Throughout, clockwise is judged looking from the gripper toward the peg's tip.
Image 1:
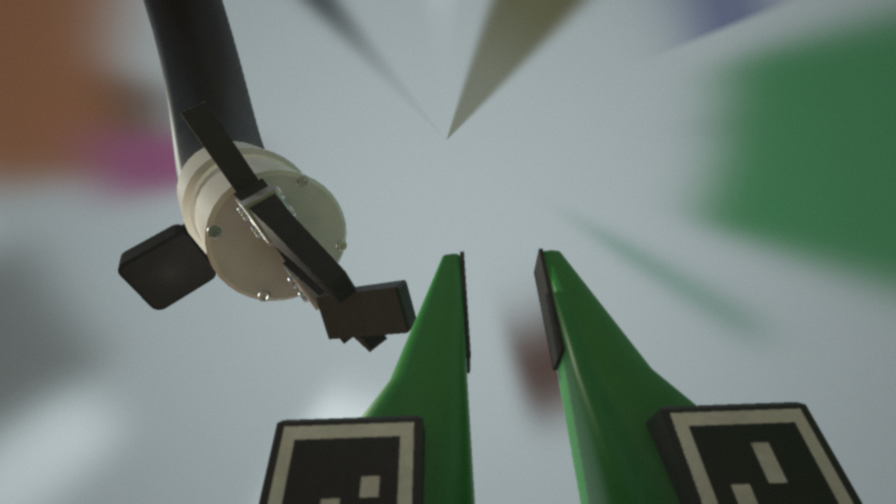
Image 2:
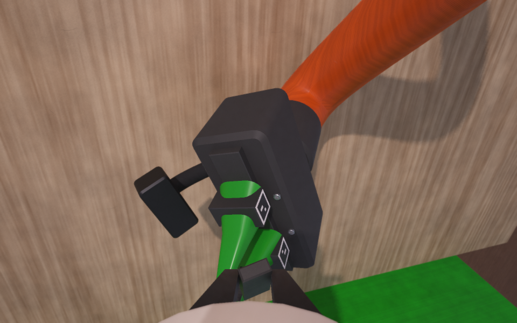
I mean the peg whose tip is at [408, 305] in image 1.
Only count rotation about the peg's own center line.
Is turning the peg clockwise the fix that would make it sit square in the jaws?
Yes
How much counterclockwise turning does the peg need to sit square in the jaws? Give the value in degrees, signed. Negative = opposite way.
-22
